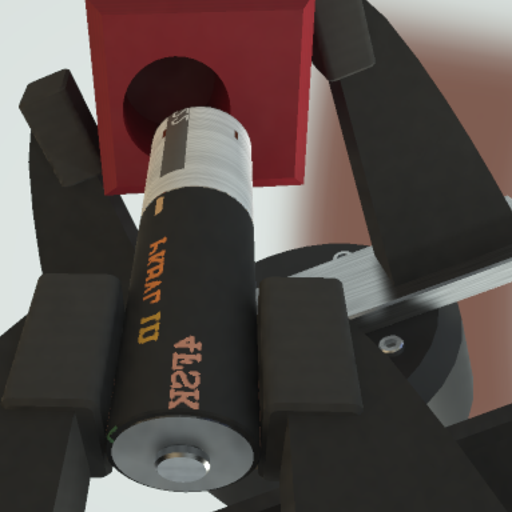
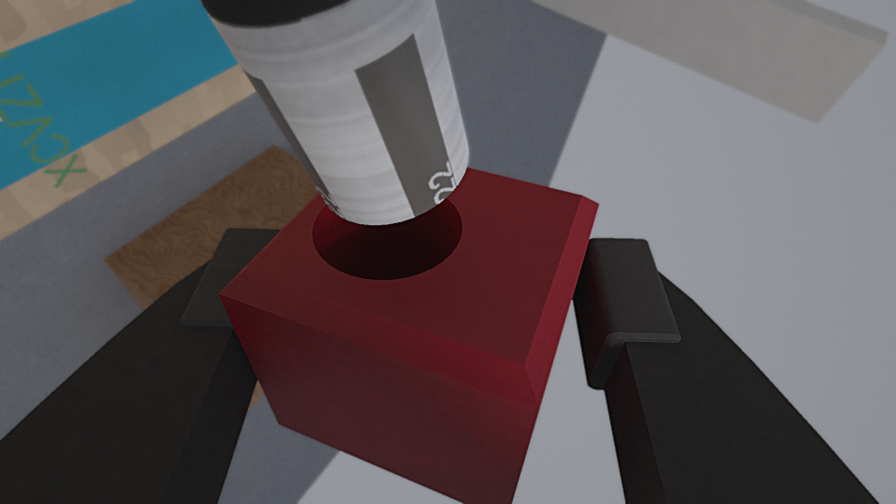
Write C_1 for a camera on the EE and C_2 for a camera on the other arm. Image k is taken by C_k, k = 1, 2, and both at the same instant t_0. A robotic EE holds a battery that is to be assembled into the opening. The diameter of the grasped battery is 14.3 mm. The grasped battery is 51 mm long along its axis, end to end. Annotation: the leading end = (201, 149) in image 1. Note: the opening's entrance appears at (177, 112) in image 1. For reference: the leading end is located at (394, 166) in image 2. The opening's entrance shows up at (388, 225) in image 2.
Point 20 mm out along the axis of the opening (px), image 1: (187, 154)
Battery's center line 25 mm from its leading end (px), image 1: (194, 268)
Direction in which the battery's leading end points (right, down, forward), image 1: [0.02, -0.70, 0.71]
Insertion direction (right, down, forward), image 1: [-0.12, -0.49, 0.86]
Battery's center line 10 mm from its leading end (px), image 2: (356, 75)
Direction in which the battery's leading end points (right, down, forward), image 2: [0.20, 0.57, 0.80]
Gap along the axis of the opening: 10.3 mm
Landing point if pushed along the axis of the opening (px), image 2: (399, 247)
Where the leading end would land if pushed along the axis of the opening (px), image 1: (195, 128)
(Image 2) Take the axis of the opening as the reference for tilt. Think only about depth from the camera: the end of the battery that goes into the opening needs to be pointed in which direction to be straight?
Toward the camera
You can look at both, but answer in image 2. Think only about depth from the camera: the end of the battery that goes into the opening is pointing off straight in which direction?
Away from the camera
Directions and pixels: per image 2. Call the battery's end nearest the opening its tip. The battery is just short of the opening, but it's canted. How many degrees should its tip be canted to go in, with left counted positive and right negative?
+14°
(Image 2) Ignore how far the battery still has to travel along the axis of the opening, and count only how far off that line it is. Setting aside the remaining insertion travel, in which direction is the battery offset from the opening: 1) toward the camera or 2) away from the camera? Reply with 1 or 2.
1
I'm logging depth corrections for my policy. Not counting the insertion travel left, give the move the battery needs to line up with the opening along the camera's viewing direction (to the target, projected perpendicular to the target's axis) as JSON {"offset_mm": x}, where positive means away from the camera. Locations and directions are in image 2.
{"offset_mm": 3.7}
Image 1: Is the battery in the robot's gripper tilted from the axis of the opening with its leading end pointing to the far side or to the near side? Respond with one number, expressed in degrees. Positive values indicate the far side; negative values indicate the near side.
-13
